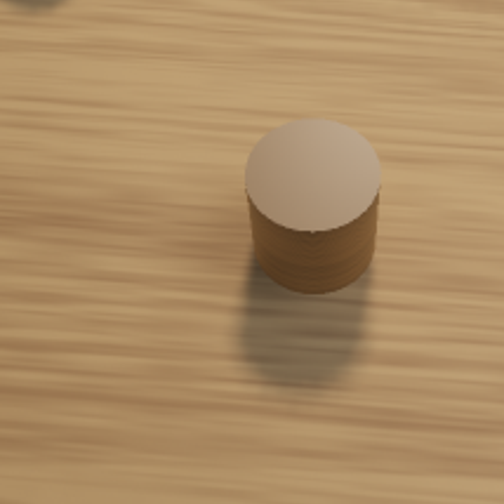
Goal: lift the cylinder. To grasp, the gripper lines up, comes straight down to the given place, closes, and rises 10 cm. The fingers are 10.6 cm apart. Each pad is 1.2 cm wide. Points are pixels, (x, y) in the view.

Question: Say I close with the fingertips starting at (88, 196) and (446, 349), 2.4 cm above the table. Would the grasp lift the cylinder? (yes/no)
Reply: no
